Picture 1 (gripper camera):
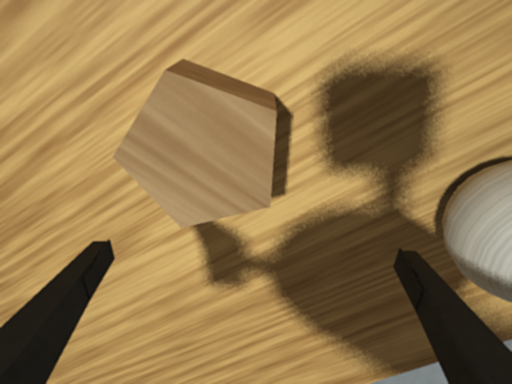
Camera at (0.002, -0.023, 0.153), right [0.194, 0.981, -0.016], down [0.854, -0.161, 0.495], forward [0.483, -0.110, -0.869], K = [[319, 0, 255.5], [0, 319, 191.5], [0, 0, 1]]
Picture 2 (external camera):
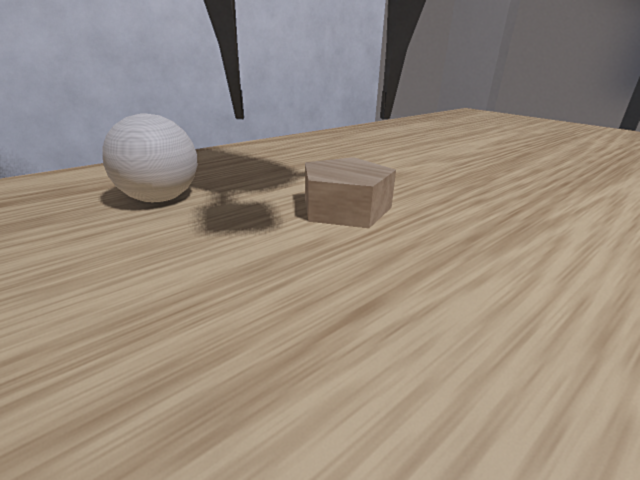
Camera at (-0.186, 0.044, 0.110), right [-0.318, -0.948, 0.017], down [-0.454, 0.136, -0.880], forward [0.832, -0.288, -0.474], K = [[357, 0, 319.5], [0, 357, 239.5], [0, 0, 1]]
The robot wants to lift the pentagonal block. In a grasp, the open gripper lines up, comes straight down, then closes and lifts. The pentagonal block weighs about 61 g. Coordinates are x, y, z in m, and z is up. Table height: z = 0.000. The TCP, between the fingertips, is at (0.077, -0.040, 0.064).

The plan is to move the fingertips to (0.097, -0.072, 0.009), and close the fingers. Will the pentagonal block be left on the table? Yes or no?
Yes

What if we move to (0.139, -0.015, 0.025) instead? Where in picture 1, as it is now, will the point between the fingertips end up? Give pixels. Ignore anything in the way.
(321, 286)

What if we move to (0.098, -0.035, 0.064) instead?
(276, 293)

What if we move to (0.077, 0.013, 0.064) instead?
(403, 232)

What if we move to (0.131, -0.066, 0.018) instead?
(230, 279)
